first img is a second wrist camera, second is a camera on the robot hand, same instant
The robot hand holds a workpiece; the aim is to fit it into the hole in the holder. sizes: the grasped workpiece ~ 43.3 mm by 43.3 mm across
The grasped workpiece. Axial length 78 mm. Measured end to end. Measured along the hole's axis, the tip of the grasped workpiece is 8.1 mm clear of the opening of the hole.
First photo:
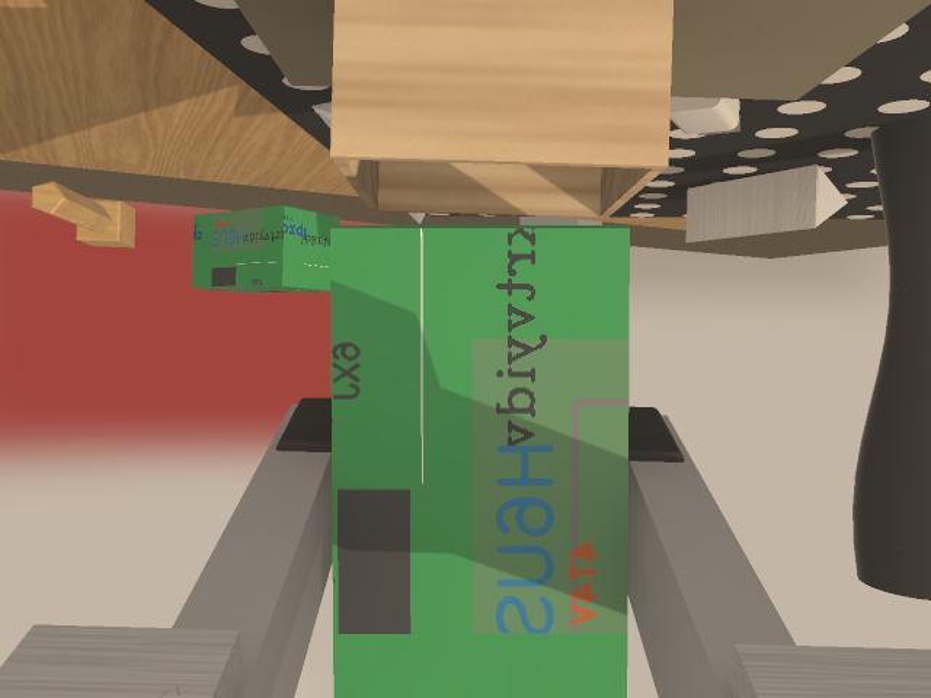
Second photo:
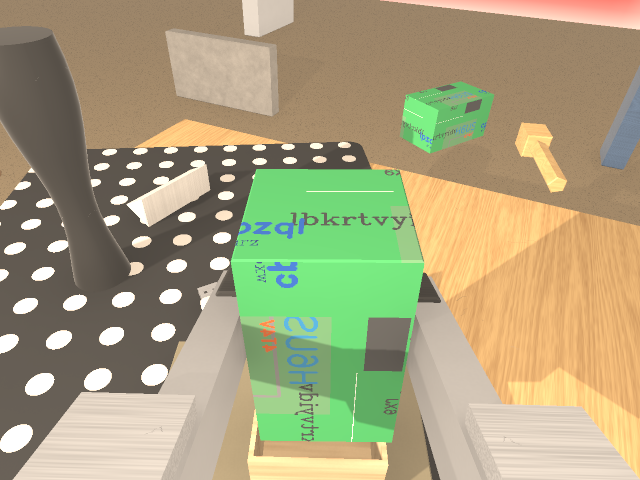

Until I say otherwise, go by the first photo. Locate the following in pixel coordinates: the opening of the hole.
[493, 192]

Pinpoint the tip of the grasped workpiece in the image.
[477, 240]

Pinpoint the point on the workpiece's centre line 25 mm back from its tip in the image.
[477, 385]

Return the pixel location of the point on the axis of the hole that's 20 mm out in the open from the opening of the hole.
[489, 310]

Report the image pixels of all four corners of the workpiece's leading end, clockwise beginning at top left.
[333, 225], [626, 225], [582, 250], [368, 251]

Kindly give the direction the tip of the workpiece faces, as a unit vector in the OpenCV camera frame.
[0.00, -1.00, -0.04]

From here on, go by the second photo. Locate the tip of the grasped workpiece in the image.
[326, 385]

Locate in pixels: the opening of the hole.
[319, 399]

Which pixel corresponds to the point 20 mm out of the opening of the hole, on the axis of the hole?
[320, 367]

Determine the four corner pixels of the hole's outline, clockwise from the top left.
[267, 350], [372, 353], [382, 459], [253, 456]

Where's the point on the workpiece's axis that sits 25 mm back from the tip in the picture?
[326, 340]

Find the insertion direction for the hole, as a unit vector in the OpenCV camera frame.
[-0.03, 0.78, 0.62]

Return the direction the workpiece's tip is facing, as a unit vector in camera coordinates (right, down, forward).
[0.00, 0.80, 0.60]

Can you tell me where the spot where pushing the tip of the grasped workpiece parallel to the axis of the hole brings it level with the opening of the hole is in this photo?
[325, 397]

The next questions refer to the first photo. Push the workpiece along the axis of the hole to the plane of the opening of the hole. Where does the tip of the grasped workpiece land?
[478, 193]

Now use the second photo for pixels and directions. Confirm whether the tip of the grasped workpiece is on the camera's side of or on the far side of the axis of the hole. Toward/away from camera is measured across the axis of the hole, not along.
far side

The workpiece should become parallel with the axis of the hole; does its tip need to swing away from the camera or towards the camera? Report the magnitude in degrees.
1.4° away

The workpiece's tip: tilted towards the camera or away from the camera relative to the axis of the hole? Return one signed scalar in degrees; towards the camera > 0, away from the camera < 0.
1.4

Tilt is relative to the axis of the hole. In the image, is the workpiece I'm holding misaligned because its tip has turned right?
Yes

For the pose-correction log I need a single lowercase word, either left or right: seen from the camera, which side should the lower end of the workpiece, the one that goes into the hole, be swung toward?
left

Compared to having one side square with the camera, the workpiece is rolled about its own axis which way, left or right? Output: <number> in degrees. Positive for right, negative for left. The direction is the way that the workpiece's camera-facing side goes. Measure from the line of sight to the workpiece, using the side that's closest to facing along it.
0.1

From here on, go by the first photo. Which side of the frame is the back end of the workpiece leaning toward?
Right

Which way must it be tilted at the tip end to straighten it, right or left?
right
